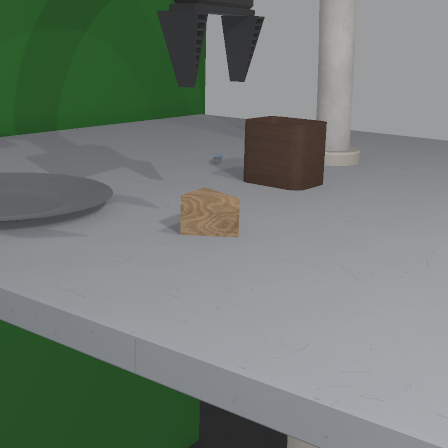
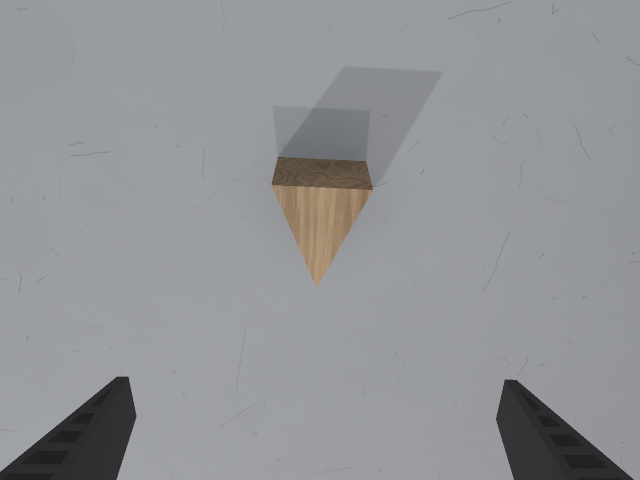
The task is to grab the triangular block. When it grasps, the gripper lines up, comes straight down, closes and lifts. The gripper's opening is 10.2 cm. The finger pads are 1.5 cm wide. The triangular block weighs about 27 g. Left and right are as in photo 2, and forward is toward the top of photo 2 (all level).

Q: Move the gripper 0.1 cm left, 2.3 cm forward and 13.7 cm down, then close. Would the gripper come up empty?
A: No.

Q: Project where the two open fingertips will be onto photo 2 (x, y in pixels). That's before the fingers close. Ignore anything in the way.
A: (211, 159) and (419, 161)

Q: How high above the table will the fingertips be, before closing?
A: 0.7 cm

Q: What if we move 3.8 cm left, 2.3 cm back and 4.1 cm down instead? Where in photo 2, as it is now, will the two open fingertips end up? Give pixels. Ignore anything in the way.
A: (75, 363) and (353, 365)
